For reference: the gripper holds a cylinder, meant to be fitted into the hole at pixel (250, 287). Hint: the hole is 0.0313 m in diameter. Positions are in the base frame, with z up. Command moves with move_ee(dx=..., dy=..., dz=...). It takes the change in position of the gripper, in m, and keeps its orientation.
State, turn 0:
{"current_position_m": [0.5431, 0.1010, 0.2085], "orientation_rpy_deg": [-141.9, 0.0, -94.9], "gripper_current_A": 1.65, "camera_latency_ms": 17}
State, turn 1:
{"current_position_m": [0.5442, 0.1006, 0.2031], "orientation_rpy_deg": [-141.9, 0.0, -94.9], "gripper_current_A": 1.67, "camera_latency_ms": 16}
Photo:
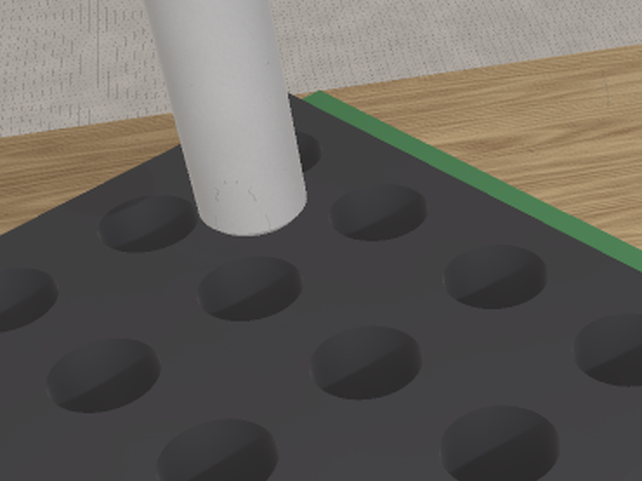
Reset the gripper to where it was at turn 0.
move_ee(dx=-0.0011, dy=0.0004, dz=0.0054)
